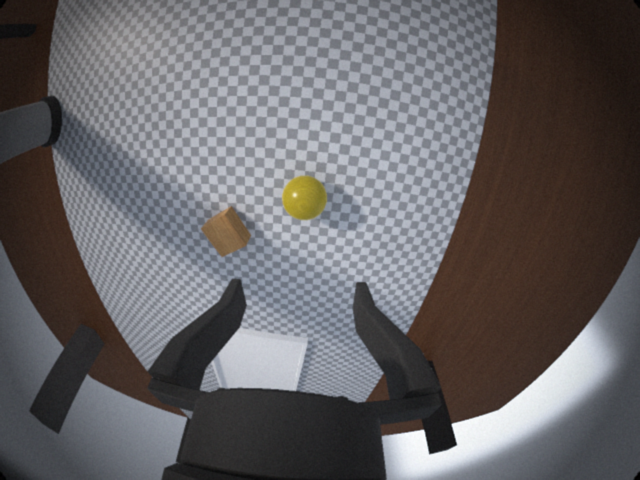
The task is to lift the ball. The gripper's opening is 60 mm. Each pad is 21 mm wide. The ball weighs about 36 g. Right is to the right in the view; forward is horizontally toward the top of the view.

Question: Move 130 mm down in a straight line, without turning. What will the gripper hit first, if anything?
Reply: Nothing
